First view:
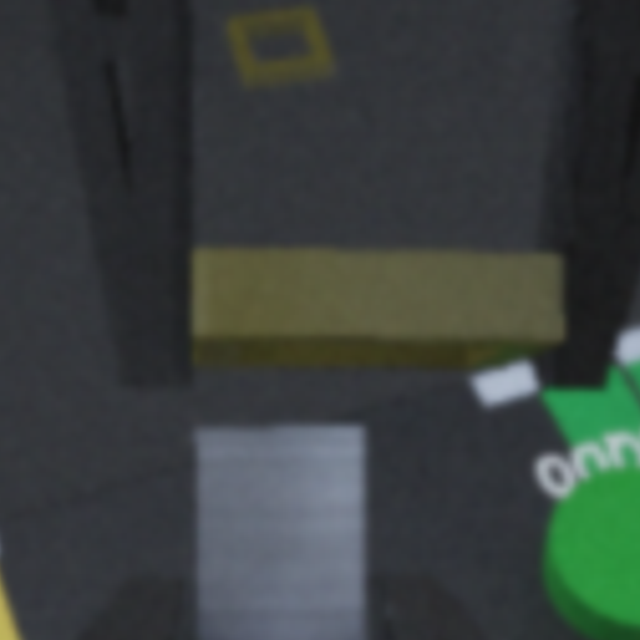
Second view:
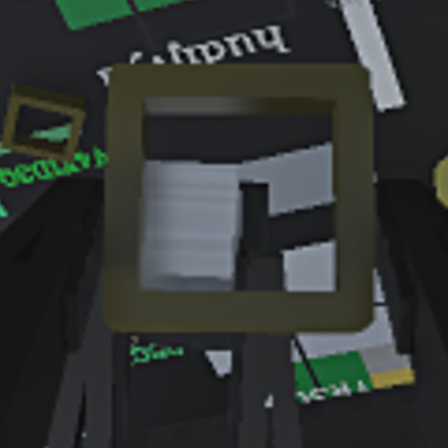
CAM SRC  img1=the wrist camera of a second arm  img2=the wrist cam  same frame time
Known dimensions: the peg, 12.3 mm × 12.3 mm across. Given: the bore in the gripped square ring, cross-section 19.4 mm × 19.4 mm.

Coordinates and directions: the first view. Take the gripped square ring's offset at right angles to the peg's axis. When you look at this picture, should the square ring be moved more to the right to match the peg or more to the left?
left
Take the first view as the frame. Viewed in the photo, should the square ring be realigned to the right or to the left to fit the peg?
Left
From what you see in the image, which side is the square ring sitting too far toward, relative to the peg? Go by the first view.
The right
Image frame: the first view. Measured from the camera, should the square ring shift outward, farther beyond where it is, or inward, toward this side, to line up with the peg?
Inward
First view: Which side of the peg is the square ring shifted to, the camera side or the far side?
The far side, 1.1 mm.
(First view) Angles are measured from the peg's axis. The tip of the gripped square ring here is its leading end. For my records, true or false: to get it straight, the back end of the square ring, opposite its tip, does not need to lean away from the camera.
True
